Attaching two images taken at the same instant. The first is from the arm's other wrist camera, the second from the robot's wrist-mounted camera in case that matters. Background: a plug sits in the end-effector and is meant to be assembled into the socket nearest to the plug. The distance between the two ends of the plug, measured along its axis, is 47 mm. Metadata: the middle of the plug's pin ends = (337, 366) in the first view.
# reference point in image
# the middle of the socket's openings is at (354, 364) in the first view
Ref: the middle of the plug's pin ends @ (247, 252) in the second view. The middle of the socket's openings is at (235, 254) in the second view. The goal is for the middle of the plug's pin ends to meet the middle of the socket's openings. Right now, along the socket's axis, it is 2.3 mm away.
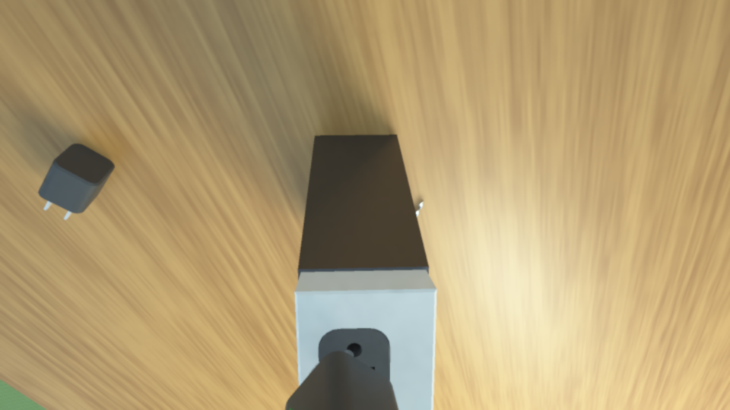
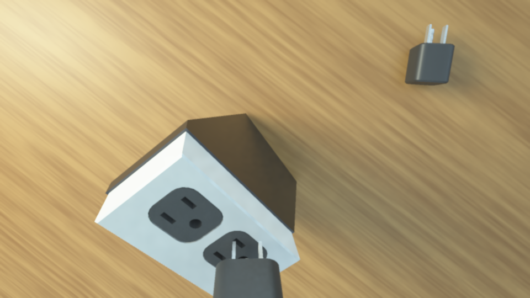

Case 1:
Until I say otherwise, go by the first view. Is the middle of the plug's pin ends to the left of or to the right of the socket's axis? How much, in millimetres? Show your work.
Tip at (337, 366), socket at (354, 364)
Gap along the axis ≈ 2.3 mm
Pushed straight in, it lands at (337, 362)
Its miss has a component of 17.1 px left
Scale that way ≈ 2.63 px/mm
Offset = 17.1 / 2.63 = 6.5 mm
So: 6.5 mm left
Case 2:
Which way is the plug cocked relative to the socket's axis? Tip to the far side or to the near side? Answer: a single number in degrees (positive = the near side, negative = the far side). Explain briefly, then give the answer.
Tip at (337, 366)
20 mm back along its center line: (339, 404)
If it were straight, that would be at (335, 401)
The difference has a component of 3.3 px to the far side
At about 2.72 px/mm, that's 3.3 / 2.72 = 1.2 mm
Its tail end leans asin(1.2 / 20) = 3° that way, so its tip points to the near side
So: 3
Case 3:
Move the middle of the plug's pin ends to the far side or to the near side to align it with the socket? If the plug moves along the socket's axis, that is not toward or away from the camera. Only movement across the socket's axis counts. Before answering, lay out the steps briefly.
The first view: tip at (337, 366), socket at (354, 364)
The second view: tip at (247, 252), socket at (235, 254)
Let g be the gap along the axis, d the offset away from the first view's camera, and s the offset to the right in the first view
s ≈ -6.5 mm
In the first view it looks 0.5 mm out along the axis: 0.54 g + 0.84 d + 0.03 s = 0.5
In the second view it looks -0.4 mm out along the axis: 0.75 g - 0.54 d + 0.38 s = -0.4
Solving: g = 2.3 mm, d = -0.6 mm
So: Far side
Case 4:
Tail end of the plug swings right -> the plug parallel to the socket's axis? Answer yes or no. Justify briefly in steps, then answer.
Tip at (337, 366)
20 mm back along its center line: (339, 404)
If it were straight, that would be at (335, 401)
The difference has a component of 4.0 px right
At about 3.08 px/mm, that's 4.0 / 3.08 = 1.3 mm
Its tail end leans asin(1.3 / 20) = 4° that way, so its tip points left
So: No
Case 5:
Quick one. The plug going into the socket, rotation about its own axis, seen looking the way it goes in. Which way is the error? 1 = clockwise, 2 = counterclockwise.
1
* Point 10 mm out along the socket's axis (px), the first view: (355, 380)
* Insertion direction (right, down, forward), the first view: [-0.03, -0.19, 0.98]
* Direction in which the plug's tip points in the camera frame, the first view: [-0.09, -0.25, 0.96]
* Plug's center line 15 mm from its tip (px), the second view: (247, 278)
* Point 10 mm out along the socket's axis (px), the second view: (237, 271)
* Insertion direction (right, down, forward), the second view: [-0.14, -0.49, 0.86]
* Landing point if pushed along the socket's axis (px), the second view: (246, 249)
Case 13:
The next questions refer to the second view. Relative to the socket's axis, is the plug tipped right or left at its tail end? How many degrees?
5 degrees left
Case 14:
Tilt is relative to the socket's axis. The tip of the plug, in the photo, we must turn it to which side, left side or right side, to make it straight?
left
